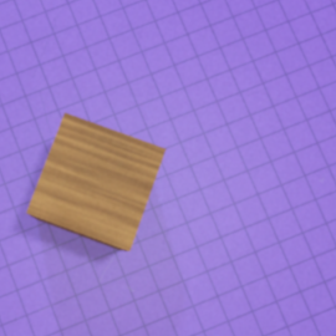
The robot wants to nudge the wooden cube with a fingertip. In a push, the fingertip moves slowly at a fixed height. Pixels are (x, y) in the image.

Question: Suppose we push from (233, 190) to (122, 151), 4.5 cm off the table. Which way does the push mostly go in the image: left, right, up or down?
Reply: left

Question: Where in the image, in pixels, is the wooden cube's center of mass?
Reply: (95, 187)

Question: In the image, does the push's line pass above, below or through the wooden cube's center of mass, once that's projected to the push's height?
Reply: Above it

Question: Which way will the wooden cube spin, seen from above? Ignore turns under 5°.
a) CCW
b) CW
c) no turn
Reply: a
